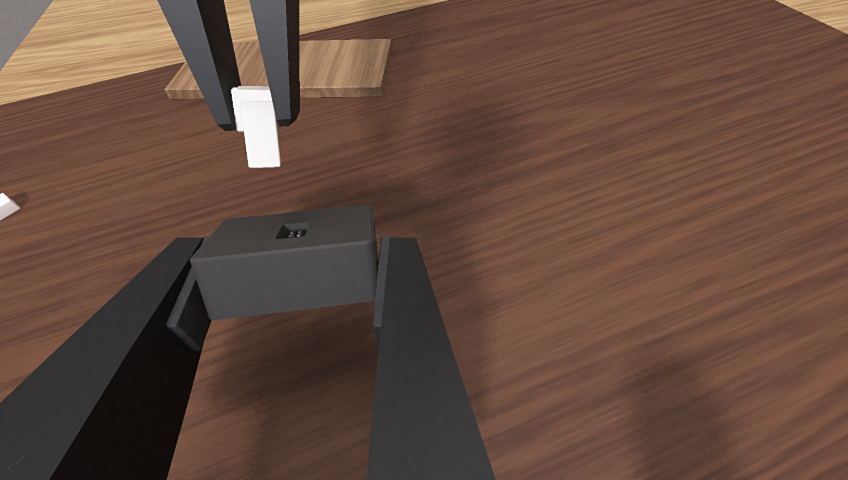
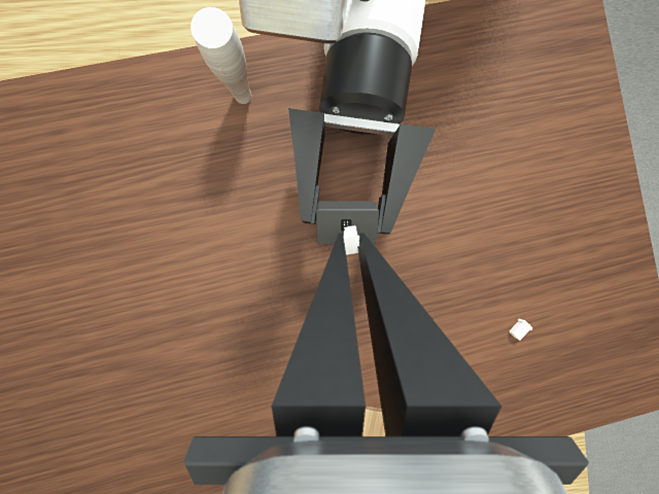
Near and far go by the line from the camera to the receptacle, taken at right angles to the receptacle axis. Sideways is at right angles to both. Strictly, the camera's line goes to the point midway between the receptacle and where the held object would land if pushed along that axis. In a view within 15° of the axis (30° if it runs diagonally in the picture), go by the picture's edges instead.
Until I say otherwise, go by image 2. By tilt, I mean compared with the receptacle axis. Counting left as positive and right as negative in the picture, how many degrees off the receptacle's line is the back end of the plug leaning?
5.9°
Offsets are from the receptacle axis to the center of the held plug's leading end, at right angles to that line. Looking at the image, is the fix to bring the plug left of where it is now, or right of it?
The fix is to bring it left.
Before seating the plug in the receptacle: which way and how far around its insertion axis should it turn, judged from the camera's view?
clockwise 13.4°
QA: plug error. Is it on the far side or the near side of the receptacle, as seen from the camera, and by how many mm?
Near side, 2.9 mm
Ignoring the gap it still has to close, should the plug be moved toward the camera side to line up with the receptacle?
No
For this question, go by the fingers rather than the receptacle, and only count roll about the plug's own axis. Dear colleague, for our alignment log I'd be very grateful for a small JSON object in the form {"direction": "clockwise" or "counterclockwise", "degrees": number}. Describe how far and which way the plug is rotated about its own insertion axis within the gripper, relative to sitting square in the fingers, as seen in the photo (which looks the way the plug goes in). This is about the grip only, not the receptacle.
{"direction": "counterclockwise", "degrees": 13.4}
